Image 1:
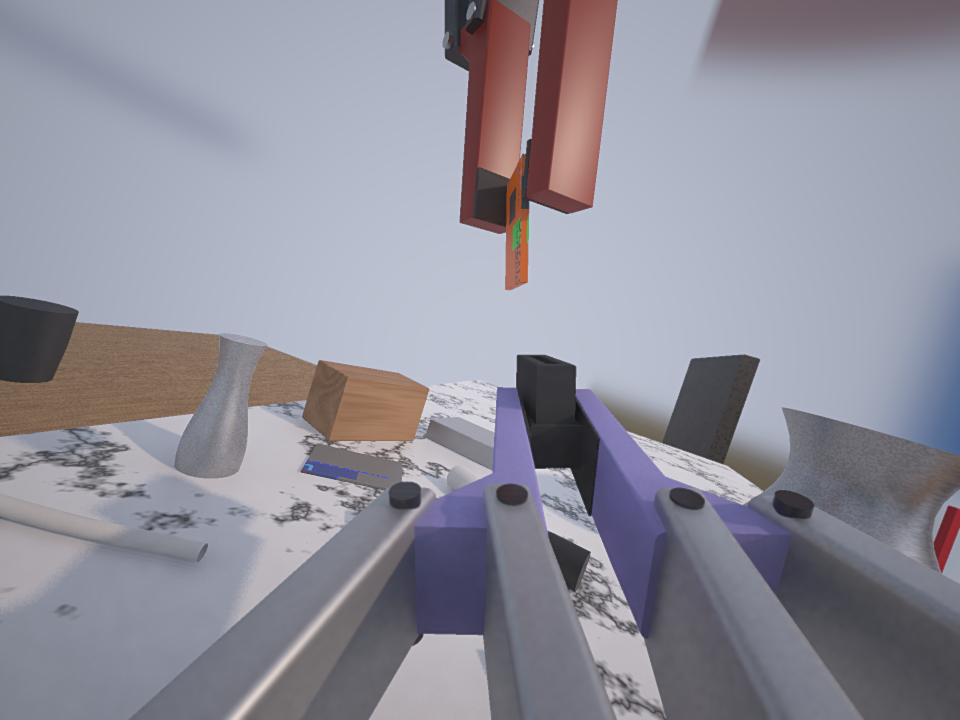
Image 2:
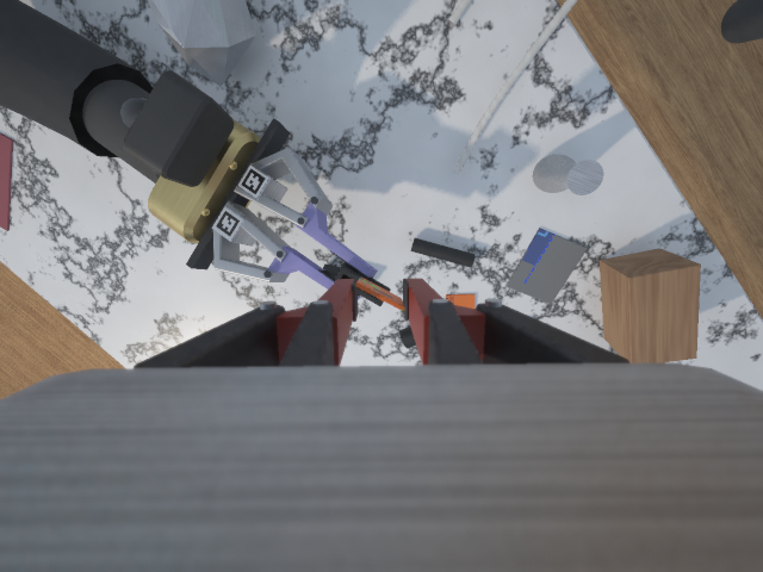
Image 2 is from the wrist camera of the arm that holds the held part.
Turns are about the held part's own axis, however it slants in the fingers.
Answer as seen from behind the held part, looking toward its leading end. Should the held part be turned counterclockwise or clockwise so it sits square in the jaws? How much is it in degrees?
29 degrees counterclockwise
